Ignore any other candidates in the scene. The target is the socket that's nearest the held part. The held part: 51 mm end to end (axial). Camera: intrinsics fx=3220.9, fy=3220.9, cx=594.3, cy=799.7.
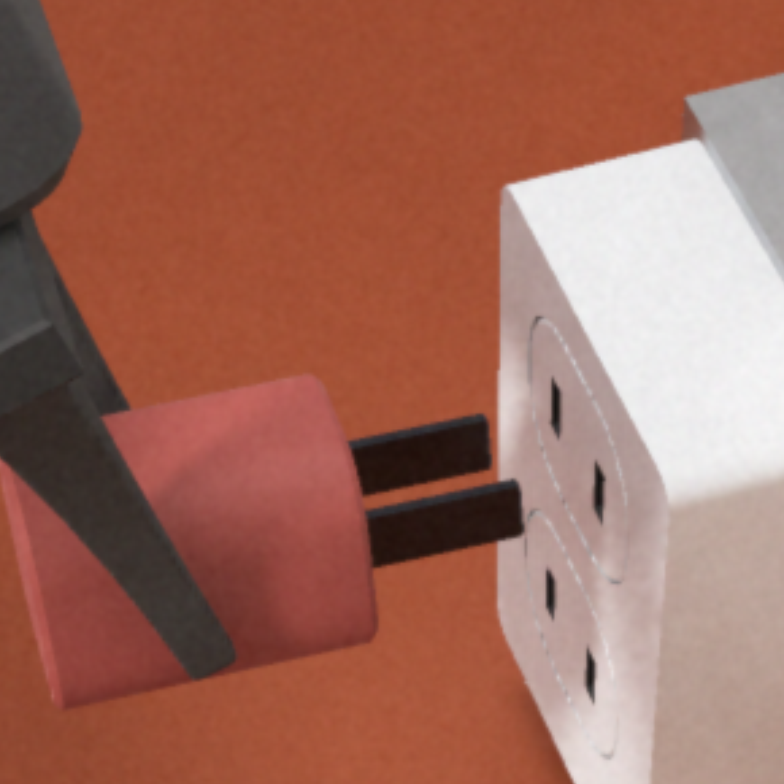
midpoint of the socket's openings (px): [577, 450]
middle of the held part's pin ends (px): [505, 473]
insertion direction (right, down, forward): [0.93, -0.28, 0.24]
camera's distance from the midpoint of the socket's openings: 34.4 cm
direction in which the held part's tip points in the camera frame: [0.96, -0.22, 0.18]
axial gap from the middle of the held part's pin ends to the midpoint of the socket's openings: 0.0092 m
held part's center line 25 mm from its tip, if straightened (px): [276, 534]
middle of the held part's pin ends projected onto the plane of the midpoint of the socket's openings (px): [587, 451]
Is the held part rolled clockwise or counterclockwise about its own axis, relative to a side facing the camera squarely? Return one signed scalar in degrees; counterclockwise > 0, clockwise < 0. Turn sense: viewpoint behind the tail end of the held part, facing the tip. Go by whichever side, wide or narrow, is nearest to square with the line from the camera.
-36
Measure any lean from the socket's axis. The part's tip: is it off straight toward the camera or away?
Toward, by 3°.
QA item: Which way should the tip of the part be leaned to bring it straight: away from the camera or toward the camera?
The tip should be leaned 3° away from the camera.
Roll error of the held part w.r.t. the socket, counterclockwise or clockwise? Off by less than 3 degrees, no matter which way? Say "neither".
counterclockwise
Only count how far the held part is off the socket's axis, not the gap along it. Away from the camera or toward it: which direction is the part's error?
Toward the camera.
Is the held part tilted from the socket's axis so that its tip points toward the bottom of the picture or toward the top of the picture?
down
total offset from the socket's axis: 0.0040 m
